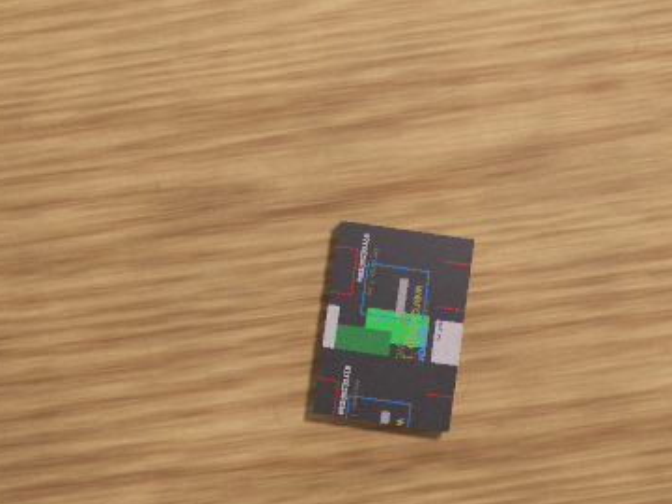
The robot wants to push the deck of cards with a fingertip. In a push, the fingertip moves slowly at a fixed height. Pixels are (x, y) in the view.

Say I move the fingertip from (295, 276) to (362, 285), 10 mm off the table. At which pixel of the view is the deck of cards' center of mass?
(394, 324)

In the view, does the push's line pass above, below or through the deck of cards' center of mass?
Above it

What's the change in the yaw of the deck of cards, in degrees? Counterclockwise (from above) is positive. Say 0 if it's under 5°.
-10
